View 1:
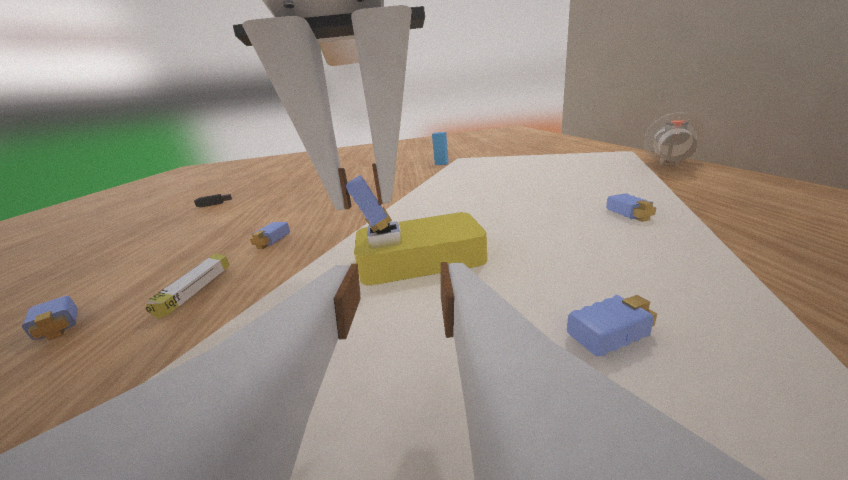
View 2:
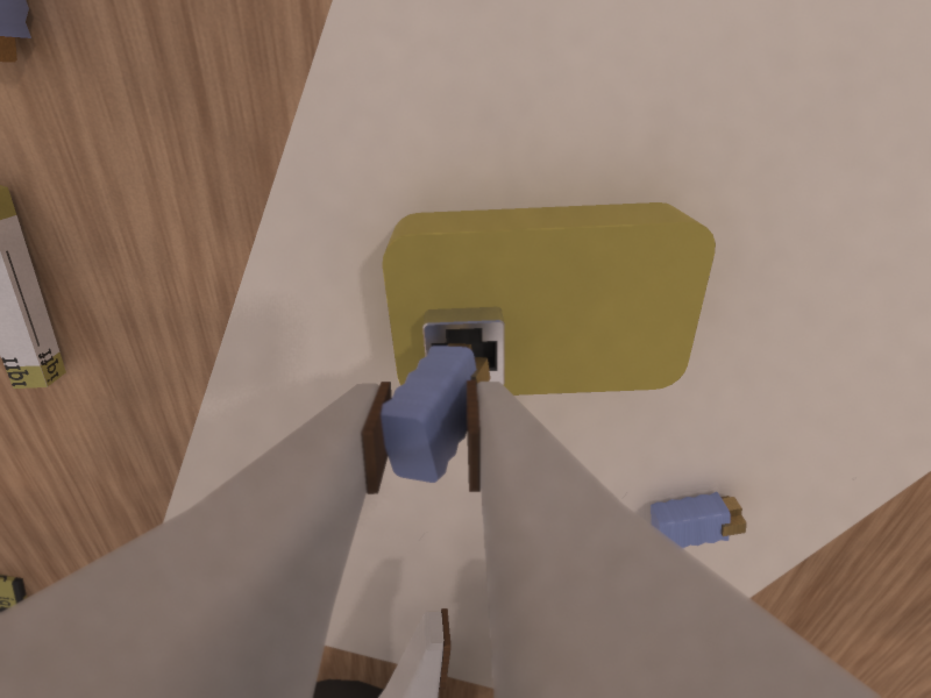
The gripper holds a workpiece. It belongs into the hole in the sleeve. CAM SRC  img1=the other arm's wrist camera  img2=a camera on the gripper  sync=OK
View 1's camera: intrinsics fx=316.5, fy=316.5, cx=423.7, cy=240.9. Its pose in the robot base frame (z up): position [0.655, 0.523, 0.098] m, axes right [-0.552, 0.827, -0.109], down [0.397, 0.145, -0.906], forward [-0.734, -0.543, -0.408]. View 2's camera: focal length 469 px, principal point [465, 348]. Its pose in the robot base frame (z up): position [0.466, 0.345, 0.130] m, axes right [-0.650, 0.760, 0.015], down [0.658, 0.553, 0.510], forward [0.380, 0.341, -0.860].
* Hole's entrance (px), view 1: [383, 228]
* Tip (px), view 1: [382, 225]
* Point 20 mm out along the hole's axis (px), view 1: [378, 198]
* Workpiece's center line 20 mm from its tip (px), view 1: [365, 199]
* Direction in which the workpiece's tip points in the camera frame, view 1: [0.47, 0.77, 0.43]
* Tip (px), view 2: [465, 365]
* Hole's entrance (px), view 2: [465, 357]
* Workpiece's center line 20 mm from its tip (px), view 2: [433, 412]
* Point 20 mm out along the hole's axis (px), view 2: [466, 403]
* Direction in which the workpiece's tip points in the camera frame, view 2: [0.36, -0.50, 0.79]
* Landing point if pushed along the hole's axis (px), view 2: [464, 360]
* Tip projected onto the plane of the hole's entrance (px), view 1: [383, 229]
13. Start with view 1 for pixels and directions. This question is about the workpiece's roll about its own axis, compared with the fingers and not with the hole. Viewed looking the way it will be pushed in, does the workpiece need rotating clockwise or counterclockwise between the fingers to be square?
clockwise
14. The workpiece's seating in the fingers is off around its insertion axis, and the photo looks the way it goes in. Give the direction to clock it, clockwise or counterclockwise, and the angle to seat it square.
clockwise, 10°
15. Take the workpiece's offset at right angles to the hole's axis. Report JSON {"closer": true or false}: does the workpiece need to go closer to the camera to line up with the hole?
{"closer": false}
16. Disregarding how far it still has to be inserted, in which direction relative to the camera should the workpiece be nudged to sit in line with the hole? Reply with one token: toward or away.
away
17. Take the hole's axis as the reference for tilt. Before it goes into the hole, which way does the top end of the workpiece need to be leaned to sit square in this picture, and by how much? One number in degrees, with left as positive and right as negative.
-22°
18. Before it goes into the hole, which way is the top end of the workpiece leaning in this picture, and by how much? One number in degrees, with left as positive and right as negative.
22°
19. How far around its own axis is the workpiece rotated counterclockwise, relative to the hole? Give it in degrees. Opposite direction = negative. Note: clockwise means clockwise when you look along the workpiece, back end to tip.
8
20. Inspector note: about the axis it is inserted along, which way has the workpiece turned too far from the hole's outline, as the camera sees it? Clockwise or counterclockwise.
counterclockwise
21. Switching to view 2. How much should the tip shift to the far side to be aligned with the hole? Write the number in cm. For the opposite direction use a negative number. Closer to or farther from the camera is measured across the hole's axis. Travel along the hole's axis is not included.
-0.09
